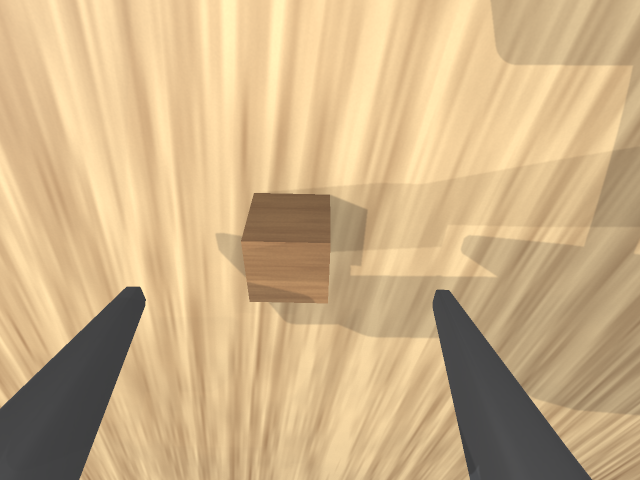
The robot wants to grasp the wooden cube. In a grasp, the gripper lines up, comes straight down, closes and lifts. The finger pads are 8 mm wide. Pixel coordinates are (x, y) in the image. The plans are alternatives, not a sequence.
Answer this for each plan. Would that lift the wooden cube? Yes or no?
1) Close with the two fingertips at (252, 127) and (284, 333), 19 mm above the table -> Yes
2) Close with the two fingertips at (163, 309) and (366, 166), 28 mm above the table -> No
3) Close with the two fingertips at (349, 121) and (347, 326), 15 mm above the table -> No
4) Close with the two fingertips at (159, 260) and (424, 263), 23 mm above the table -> Yes
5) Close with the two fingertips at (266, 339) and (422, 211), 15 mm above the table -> No
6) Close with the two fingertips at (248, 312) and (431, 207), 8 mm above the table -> No
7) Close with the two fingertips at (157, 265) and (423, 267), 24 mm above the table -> Yes
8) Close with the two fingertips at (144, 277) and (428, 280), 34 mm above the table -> No
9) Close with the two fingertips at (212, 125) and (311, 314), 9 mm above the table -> Yes
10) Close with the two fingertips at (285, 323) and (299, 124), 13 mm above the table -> Yes
